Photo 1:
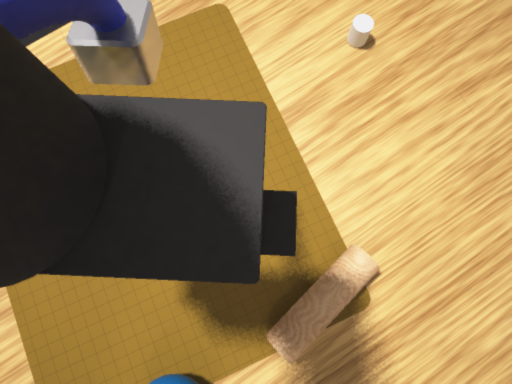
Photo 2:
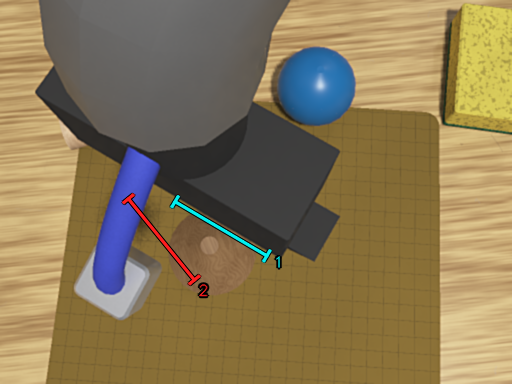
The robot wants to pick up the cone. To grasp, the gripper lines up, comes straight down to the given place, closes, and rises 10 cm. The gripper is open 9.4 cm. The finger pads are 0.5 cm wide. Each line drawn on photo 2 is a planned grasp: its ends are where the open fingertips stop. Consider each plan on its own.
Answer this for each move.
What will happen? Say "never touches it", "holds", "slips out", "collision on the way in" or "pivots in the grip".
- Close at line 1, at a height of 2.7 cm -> never touches it
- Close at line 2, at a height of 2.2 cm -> never touches it
